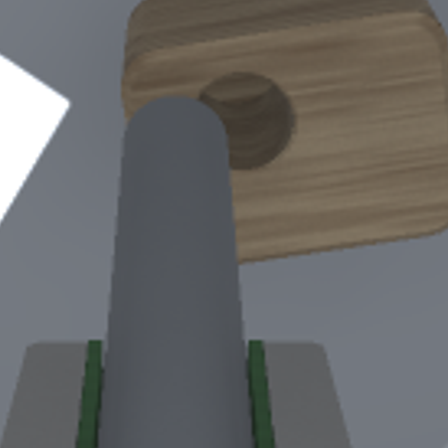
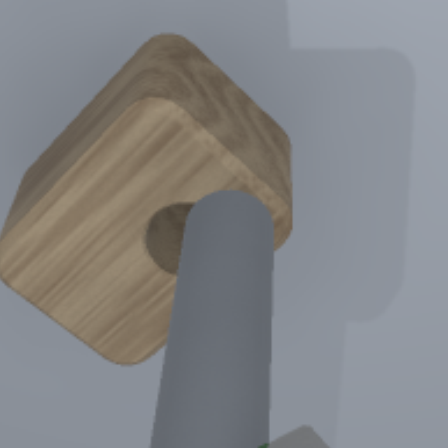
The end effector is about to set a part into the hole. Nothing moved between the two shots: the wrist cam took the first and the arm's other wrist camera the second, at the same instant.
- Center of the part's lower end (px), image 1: (175, 144)
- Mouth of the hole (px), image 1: (242, 124)
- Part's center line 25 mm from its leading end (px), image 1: (175, 217)
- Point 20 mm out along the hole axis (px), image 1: (248, 175)
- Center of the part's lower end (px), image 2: (229, 230)
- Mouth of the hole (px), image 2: (187, 242)
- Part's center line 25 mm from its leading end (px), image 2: (222, 307)
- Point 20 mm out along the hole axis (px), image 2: (180, 302)
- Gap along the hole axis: 0.0068 m
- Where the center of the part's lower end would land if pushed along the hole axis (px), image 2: (230, 211)
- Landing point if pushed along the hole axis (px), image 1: (175, 127)
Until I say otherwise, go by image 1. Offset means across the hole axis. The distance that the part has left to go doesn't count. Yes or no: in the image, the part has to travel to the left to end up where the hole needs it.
No
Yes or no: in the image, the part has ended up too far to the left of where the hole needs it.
Yes
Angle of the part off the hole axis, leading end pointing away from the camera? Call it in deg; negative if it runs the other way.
-1
